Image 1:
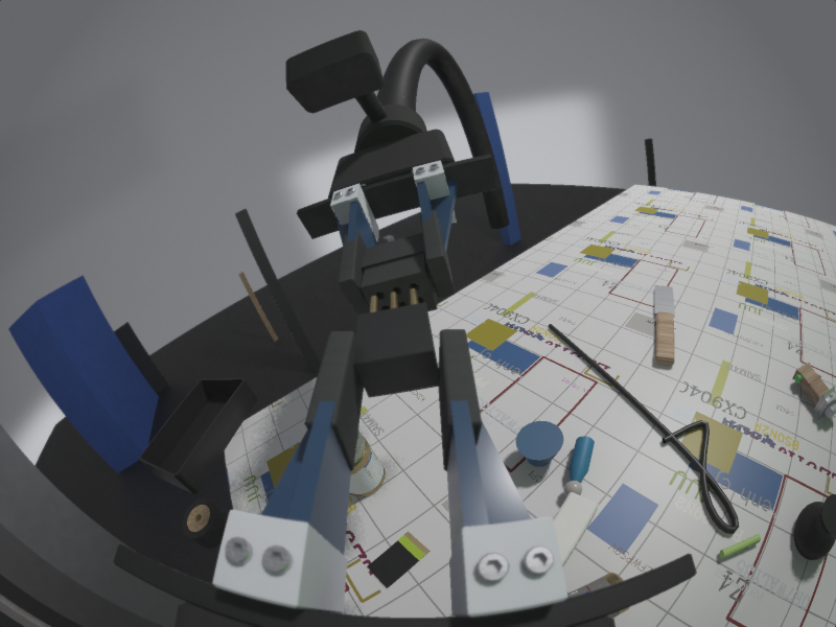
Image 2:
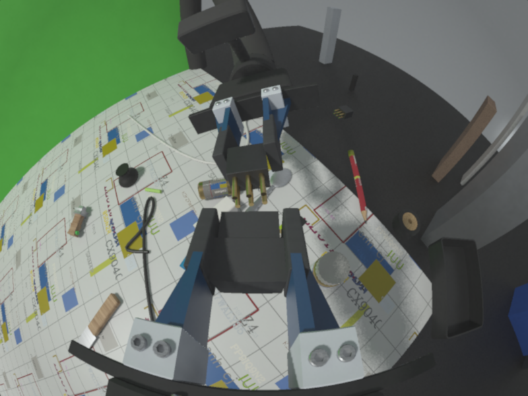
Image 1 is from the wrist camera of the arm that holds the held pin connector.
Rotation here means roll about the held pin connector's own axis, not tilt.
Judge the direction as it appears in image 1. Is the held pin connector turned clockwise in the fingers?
no
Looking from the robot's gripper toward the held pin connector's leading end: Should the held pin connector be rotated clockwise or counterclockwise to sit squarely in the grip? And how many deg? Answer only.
8° clockwise
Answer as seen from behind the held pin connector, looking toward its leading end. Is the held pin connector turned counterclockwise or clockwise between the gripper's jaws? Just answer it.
counterclockwise
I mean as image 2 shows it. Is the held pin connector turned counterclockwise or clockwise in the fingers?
clockwise
